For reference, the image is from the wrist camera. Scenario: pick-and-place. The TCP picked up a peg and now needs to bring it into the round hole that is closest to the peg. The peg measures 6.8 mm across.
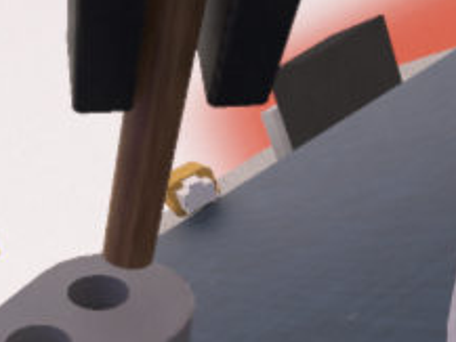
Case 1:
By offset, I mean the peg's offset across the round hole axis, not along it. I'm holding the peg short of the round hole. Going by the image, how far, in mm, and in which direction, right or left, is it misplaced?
3.7 mm, right
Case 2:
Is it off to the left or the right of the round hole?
right
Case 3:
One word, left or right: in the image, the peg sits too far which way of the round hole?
right
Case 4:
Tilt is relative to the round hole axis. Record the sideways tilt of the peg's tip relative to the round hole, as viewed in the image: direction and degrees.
Left, 6°
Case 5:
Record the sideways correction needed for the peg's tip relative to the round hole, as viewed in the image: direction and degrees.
Right, 6°
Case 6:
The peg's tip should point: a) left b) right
b
